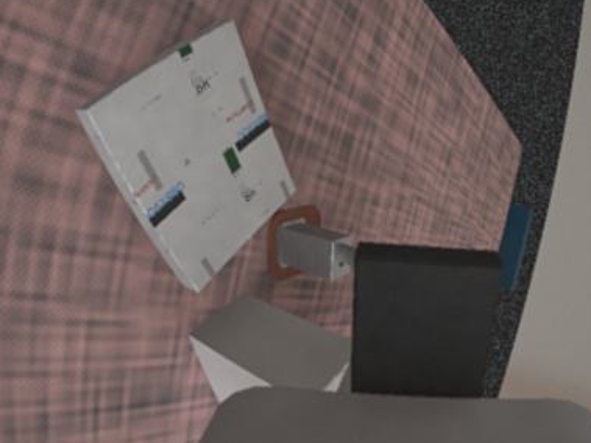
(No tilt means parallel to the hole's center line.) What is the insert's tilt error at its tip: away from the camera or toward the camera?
The tip is off by 19.5° away from the camera.
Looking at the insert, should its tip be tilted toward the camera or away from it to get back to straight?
toward
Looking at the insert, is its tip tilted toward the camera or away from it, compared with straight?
away
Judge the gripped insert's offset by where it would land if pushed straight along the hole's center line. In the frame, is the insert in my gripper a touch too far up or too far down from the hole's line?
up
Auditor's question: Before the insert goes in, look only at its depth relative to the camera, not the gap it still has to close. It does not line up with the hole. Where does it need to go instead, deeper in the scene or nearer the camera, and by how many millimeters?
Deeper in the scene, 4.2 mm
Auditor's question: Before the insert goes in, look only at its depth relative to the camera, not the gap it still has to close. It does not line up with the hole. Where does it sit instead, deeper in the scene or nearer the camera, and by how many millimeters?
Nearer the camera, 4.2 mm
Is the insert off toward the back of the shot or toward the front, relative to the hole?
Toward the front
